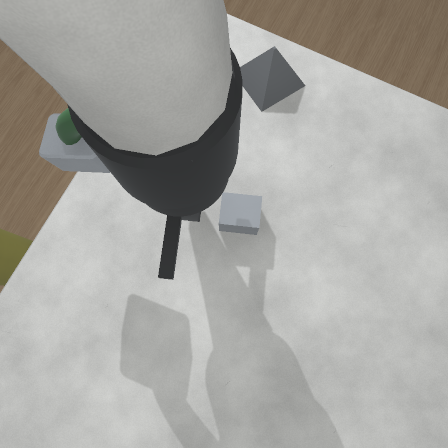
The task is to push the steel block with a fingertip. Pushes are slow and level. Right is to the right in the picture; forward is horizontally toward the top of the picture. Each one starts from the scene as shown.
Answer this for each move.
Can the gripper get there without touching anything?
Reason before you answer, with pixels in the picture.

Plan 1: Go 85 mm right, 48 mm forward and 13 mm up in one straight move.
Path of the gripper's tip: (194, 212) to (293, 153)
Height above the table: 5 mm to 17 mm
After 21 mm, a finger hits the steel block at (220, 208).
Answer: No.

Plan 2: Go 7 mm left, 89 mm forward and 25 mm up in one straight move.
Path of the gripper's tip: (194, 212) to (184, 103)
Height above the table: 5 mm to 30 mm
Nothing is in the way.
Answer: Yes.

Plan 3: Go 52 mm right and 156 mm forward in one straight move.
Path of the gripper's tip: (194, 212) to (251, 54)
Height above the table: 5 mm to 5 mm
After 125 mm, a finger hits the pyramid at (245, 80).
Answer: No.
